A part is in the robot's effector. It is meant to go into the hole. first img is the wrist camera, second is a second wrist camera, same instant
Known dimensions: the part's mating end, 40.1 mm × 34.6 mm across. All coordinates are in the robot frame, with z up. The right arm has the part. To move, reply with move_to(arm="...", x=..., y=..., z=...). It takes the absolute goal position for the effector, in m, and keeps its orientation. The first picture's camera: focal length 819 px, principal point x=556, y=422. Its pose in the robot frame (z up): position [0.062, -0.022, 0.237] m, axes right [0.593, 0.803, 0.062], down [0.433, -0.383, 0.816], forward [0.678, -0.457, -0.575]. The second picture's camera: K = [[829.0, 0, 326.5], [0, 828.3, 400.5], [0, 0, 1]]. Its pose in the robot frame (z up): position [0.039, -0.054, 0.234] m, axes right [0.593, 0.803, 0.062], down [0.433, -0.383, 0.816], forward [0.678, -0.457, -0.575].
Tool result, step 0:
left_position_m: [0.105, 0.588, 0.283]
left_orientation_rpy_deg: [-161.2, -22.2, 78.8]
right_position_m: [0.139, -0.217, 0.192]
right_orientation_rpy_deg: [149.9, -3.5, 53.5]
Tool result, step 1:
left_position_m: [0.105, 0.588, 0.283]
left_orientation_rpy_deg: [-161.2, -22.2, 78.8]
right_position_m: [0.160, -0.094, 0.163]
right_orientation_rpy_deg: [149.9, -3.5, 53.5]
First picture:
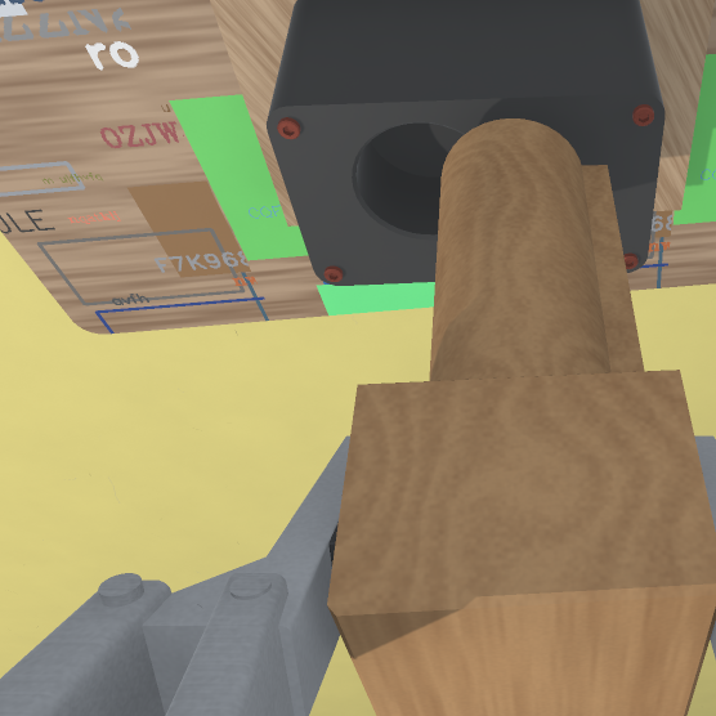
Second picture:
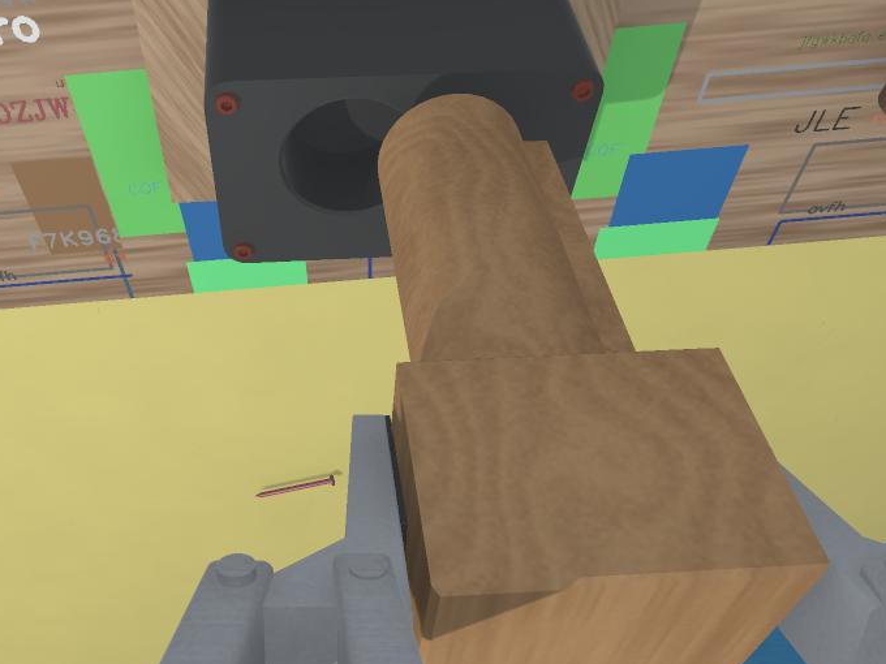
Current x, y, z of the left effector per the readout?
[0.105, 0.588, 0.283]
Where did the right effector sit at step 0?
[0.139, -0.217, 0.192]
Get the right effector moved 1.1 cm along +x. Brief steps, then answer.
Now at [0.160, -0.094, 0.163]
Move by [0.011, 0.000, 0.000]
x: 0.160 + 0.011 = 0.171
y: -0.094 + 0.000 = -0.094
z: 0.163 + 0.000 = 0.163
Answer: move_to(arm="right", x=0.171, y=-0.094, z=0.163)
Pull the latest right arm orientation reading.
[149.9, -3.5, 53.5]
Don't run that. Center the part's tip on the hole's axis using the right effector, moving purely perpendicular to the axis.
move_to(arm="right", x=0.153, y=-0.117, z=0.163)
